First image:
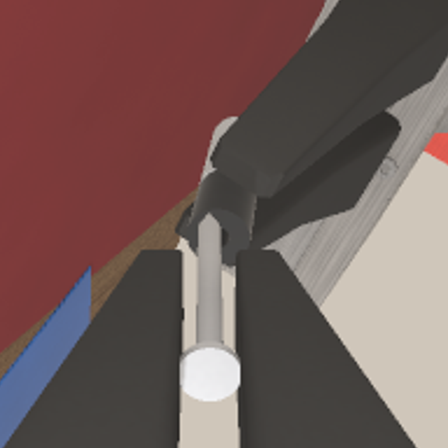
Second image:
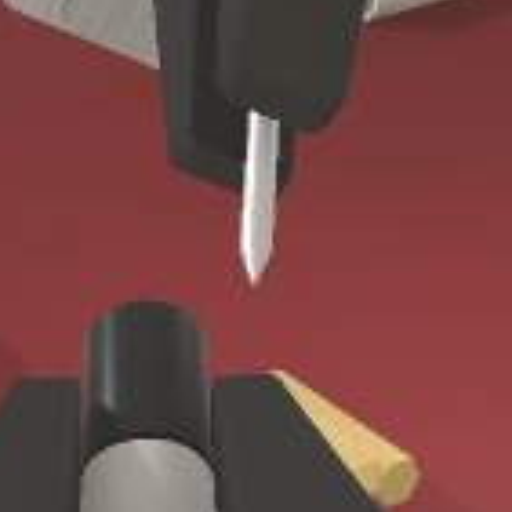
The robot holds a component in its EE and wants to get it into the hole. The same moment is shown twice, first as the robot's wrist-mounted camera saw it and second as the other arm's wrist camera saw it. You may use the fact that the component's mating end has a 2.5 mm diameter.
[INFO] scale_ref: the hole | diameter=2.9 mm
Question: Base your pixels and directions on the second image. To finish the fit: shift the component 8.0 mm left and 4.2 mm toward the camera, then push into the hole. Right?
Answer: No. Tilt the component's tail end 6° left and 4° away from the camera, pivoting on its tip. Then make that move, and slide it straight in.

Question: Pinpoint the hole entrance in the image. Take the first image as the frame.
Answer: (218, 237)

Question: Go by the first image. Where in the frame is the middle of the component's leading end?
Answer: (209, 214)

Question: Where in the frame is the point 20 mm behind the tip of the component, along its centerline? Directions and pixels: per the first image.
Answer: (209, 301)

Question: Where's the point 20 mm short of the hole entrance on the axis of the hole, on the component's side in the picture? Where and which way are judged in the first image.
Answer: (199, 324)

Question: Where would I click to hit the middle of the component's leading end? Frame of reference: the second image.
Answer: (253, 282)

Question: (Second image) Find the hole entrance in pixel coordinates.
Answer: (144, 346)

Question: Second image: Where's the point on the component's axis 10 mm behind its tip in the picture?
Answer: (259, 194)

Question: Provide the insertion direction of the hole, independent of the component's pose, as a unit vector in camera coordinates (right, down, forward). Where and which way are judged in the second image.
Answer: [0.01, 0.72, -0.69]

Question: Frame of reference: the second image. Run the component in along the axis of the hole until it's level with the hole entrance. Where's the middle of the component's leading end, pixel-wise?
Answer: (263, 383)

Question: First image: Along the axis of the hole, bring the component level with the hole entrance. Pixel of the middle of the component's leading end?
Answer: (219, 174)
